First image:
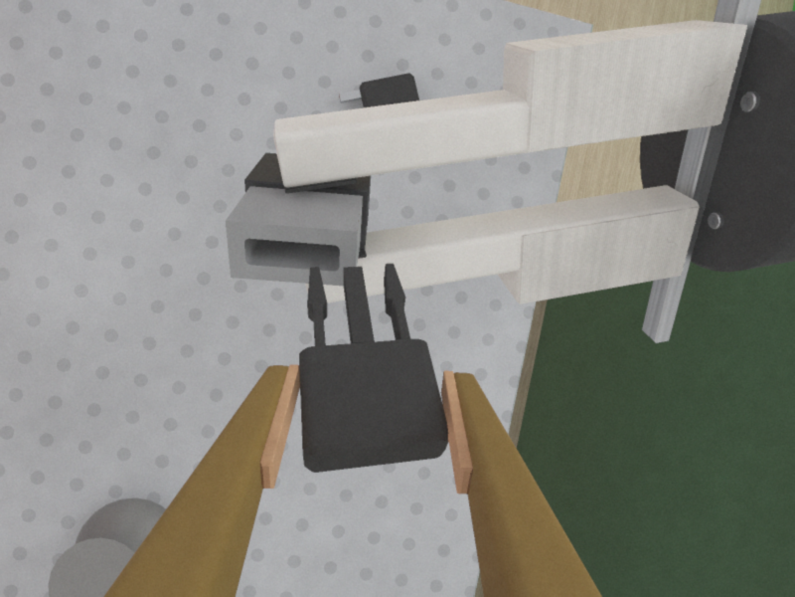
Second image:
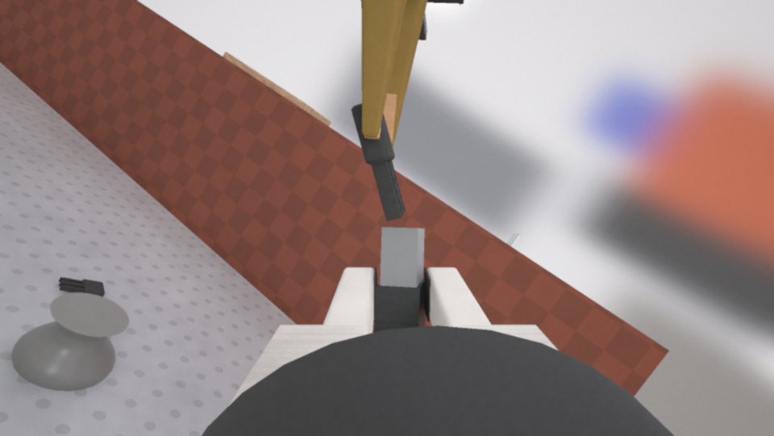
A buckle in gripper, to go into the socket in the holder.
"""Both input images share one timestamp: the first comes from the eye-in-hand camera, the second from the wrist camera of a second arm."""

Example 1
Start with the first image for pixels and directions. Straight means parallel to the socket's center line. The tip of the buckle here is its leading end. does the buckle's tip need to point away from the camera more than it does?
yes

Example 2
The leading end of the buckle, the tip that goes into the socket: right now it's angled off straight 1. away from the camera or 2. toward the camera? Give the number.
2

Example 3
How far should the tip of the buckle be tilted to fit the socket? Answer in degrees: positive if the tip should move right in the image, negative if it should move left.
+13°

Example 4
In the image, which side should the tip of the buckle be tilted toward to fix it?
Right

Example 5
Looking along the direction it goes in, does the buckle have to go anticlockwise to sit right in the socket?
No
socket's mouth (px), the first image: (292, 255)
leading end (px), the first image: (352, 274)
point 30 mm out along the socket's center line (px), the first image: (263, 331)
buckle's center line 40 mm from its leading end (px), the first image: (375, 439)
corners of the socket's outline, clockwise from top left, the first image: (243, 238), (339, 245), (339, 271), (245, 264)
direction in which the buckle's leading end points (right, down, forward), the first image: [-0.16, -0.74, 0.66]
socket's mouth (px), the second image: (404, 227)
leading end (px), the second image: (396, 216)
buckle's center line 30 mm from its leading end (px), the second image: (376, 141)
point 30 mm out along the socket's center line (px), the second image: (406, 157)
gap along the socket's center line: 4.4 mm
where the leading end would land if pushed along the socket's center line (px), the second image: (396, 227)
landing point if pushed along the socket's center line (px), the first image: (353, 265)

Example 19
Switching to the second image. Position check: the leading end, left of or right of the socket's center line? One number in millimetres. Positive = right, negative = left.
-3.4
